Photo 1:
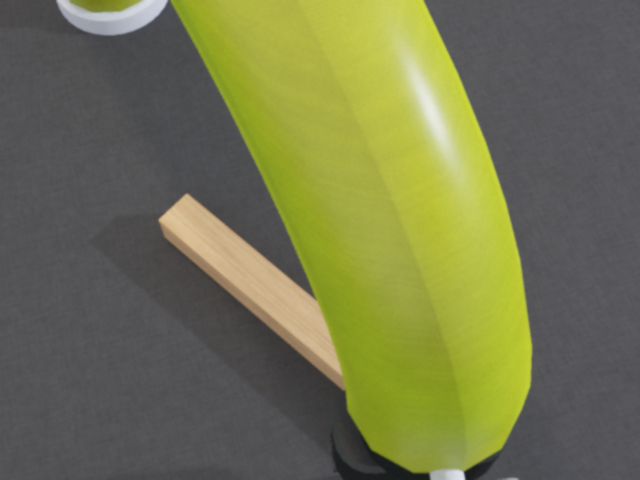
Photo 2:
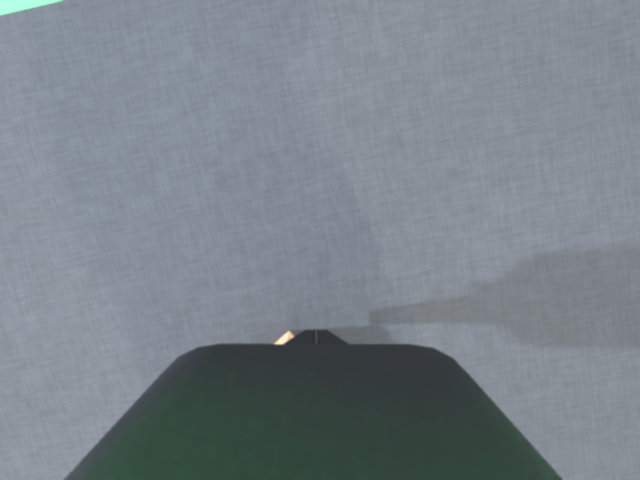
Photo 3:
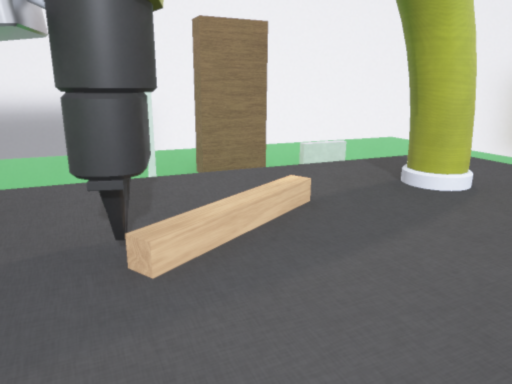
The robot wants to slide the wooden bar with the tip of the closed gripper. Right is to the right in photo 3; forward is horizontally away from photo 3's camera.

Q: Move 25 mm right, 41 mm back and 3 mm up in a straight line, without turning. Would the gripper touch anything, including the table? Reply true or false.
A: true
